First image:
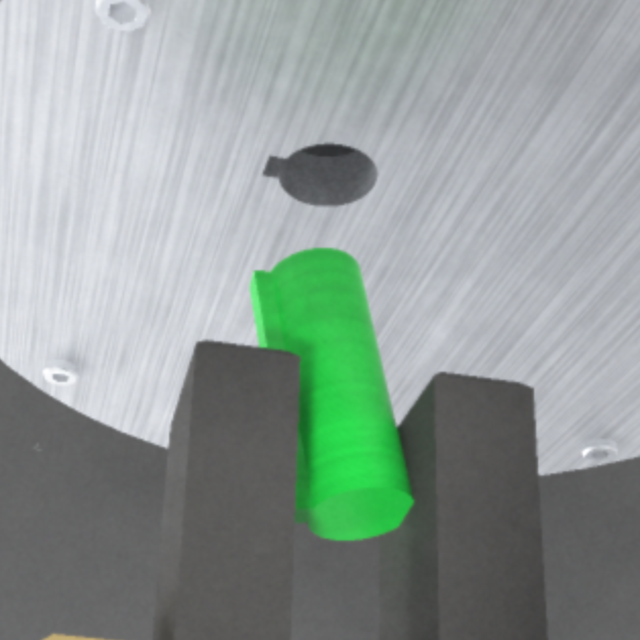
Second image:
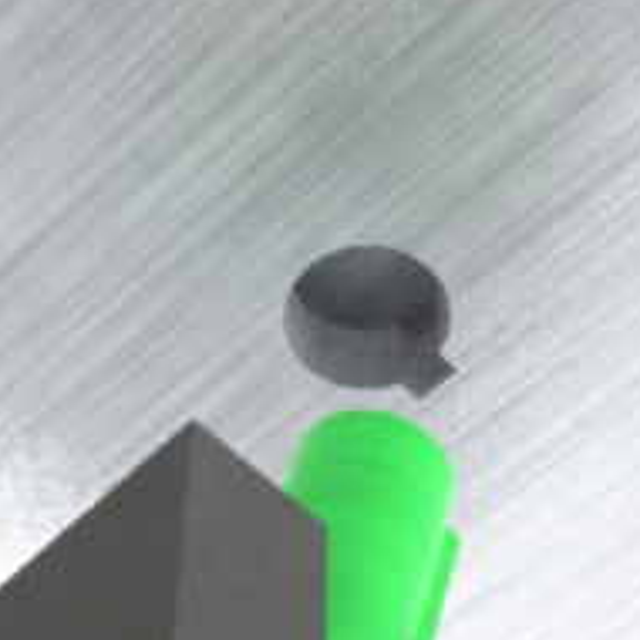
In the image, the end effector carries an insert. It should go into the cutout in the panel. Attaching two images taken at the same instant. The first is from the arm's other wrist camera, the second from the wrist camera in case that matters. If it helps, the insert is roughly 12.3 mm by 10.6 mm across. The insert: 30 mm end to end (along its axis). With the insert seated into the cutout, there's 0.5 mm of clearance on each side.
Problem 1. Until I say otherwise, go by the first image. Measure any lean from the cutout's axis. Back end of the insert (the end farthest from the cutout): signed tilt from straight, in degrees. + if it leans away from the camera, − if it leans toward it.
-6°
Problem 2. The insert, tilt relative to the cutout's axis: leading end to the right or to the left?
Left
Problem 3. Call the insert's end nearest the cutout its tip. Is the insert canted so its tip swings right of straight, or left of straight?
Left
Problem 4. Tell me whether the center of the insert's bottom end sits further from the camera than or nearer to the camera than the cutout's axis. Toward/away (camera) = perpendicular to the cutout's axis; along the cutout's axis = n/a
Nearer
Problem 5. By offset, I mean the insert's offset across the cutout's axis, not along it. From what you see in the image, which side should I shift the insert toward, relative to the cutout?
The right
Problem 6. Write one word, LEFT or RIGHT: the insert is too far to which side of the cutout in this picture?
LEFT
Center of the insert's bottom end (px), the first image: [313, 280]
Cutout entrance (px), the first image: [327, 176]
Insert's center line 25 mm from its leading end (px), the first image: [352, 472]
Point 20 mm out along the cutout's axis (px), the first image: [324, 322]
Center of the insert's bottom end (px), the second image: [373, 478]
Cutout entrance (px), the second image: [367, 319]
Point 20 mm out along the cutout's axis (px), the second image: [369, 497]
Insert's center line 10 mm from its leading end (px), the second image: [341, 575]
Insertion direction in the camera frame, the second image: [0.00, -0.71, 0.70]
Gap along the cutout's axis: 15.4 mm
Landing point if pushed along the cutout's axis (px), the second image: [371, 344]
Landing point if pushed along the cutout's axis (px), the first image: [316, 168]
